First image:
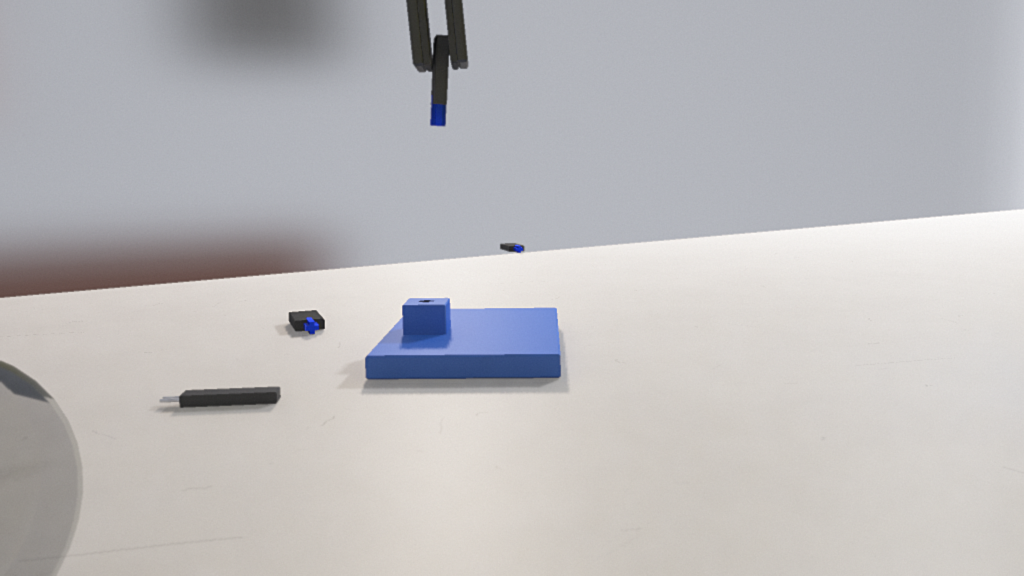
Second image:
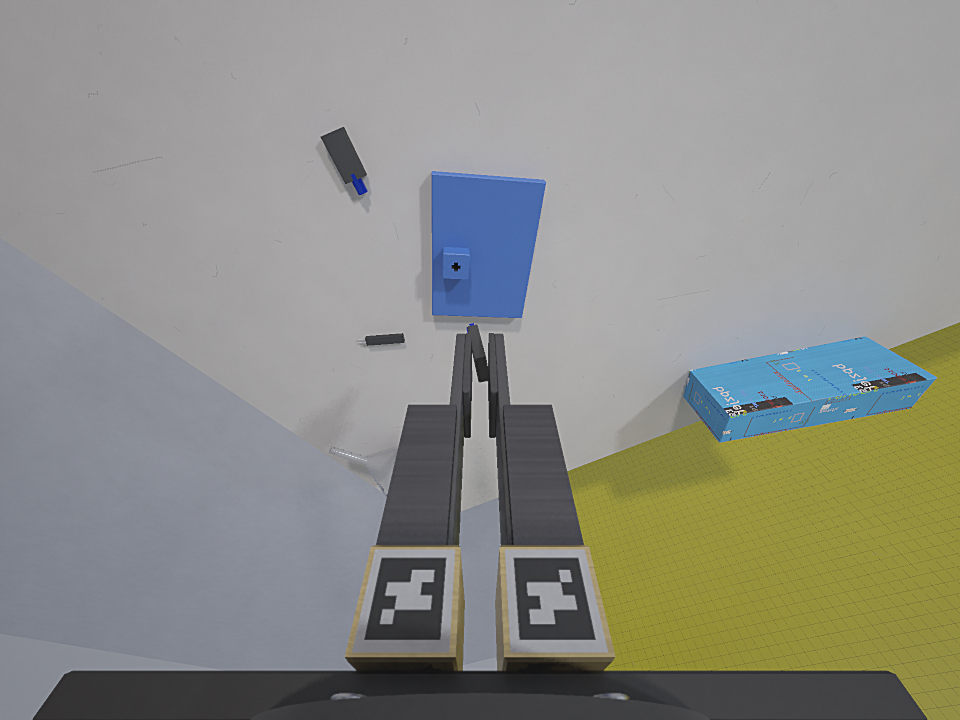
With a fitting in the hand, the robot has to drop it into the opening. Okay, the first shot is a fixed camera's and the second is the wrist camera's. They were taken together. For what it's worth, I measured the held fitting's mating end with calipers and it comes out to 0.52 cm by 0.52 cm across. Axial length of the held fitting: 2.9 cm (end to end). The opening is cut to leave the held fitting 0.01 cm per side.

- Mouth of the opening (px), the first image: (426, 301)
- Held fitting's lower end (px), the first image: (437, 126)
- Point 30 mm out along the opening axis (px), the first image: (423, 217)
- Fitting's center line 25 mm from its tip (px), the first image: (441, 50)
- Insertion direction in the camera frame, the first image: [0.02, 0.99, 0.15]
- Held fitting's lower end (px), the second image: (472, 328)
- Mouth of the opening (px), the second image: (456, 267)
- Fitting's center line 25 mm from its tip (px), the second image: (480, 362)
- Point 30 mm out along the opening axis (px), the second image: (456, 290)
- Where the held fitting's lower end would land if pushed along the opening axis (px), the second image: (466, 272)
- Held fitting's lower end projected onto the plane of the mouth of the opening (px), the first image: (443, 302)
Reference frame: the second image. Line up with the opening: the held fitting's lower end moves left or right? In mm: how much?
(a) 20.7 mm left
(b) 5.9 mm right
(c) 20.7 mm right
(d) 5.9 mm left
d
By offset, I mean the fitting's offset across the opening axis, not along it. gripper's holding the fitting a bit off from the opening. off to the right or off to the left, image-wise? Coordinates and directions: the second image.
to the right
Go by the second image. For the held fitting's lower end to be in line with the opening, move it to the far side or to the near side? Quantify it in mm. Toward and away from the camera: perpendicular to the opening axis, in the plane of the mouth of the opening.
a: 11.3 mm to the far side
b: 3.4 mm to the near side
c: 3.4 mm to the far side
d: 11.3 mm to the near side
b
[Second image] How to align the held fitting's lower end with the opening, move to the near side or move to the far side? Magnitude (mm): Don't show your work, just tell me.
Near side, 3.4 mm
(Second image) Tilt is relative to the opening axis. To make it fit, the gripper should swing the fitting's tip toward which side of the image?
Right
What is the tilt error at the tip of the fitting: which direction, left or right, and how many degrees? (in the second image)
Left, 4°
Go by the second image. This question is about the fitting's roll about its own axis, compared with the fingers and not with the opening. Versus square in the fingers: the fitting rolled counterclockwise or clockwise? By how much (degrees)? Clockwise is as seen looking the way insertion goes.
Unclear from this view: probably between 14 deg clockwise and 14 deg counterclockwise. I'd look again from closer, or from another side.
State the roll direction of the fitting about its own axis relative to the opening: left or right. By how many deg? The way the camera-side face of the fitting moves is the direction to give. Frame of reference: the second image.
Hard to tell from this view: probably between 18 deg left and 9 deg right. A closer look or another angle would help.
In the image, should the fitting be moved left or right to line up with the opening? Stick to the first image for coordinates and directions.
Left
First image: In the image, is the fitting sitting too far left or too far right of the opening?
Right
